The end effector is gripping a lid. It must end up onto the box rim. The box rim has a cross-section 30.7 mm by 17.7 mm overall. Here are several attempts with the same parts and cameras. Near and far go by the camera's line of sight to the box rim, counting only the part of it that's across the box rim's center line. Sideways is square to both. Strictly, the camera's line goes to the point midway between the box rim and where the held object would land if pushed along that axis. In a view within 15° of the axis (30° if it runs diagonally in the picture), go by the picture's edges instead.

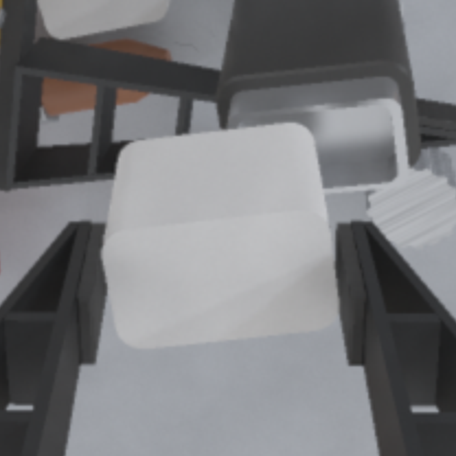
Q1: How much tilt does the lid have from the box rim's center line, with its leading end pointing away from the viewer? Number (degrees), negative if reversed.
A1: 2
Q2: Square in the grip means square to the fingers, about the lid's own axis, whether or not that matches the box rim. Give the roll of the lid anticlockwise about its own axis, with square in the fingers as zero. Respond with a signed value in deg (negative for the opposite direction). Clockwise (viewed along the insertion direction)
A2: 7
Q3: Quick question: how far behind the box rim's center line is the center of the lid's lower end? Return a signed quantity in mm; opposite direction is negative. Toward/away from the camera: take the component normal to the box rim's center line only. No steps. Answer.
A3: 4.4
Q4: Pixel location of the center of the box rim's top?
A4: (318, 150)
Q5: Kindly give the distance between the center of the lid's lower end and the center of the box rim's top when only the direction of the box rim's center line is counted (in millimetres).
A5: 7.2

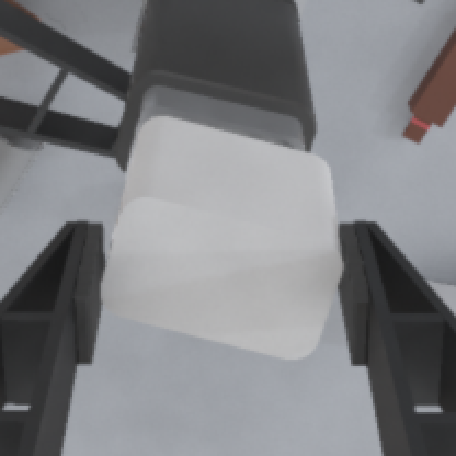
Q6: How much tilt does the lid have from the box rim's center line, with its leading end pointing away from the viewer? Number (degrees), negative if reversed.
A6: 1
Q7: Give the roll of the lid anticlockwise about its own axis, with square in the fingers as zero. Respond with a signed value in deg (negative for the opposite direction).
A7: -15
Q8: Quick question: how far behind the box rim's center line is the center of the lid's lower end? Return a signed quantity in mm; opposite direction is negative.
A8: -1.3
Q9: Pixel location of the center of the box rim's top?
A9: (214, 164)
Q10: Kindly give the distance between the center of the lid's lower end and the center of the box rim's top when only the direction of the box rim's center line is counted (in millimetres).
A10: 10.8

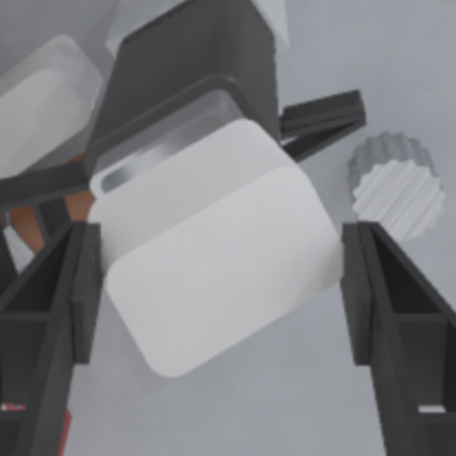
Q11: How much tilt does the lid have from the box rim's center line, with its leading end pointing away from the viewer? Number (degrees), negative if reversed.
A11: 11
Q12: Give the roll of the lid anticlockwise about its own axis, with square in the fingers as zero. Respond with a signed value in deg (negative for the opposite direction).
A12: 27
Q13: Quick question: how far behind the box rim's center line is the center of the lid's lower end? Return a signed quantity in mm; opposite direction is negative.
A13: -2.5
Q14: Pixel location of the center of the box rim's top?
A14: (177, 179)
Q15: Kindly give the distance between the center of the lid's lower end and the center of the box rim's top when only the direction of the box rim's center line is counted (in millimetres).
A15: 15.2

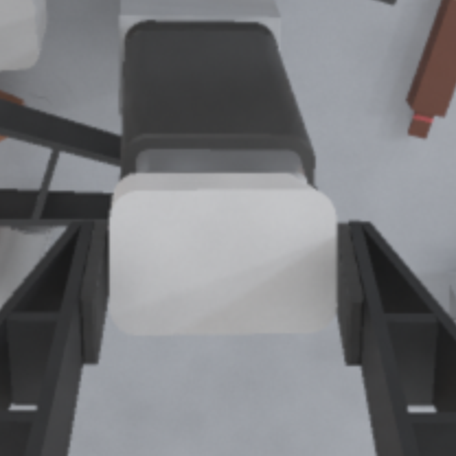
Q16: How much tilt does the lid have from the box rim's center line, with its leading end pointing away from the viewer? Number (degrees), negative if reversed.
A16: 22
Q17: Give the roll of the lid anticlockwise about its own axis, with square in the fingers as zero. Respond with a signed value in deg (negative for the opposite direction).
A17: 0
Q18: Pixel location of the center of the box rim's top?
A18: (220, 216)
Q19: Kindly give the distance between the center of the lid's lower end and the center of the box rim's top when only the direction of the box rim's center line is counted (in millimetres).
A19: 6.0

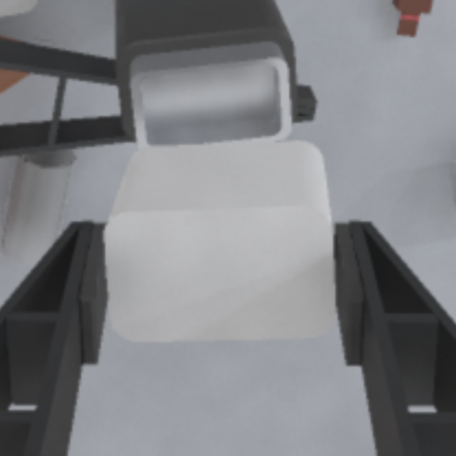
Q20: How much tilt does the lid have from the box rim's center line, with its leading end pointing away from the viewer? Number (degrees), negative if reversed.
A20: 9
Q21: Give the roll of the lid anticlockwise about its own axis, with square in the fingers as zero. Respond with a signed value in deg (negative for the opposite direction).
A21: 3
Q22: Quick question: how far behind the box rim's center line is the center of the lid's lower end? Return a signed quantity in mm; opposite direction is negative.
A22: 5.5
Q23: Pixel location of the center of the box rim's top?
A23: (212, 106)
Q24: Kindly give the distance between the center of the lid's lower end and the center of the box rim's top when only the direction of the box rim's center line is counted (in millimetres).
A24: 26.3

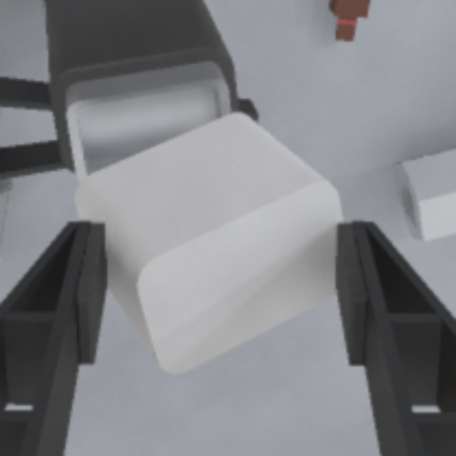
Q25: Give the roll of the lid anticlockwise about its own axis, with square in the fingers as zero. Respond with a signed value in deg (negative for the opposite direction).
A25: 13
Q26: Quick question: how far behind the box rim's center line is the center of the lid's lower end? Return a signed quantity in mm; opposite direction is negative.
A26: 2.0
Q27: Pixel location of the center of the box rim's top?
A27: (152, 132)
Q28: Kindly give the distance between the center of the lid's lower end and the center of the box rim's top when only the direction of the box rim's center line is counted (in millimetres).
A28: 20.6

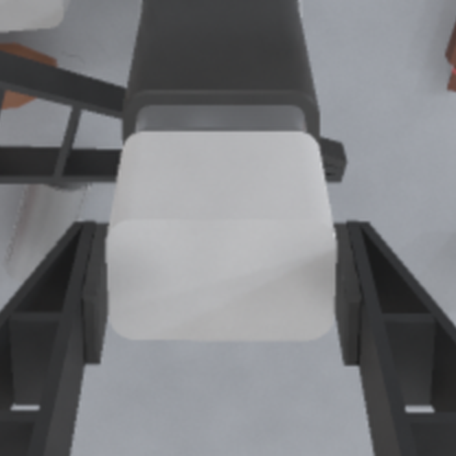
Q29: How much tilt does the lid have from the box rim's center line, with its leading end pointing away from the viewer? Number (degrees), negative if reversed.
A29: 0
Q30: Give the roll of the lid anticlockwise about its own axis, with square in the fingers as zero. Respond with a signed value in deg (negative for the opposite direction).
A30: 0
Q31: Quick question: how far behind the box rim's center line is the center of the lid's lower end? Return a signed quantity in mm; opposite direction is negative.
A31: 0.0
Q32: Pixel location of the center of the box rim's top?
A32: (220, 172)
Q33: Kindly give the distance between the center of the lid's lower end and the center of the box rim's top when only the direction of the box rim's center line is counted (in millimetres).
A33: 4.3

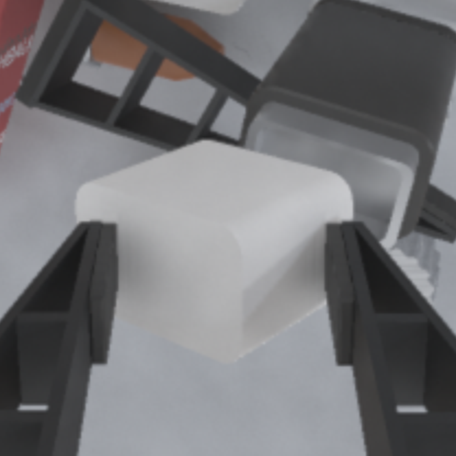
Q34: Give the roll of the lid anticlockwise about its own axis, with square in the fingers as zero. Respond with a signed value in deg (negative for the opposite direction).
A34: 0
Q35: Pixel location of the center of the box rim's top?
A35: (321, 184)
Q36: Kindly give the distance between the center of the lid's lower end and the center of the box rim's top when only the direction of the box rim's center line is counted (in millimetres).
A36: 15.7
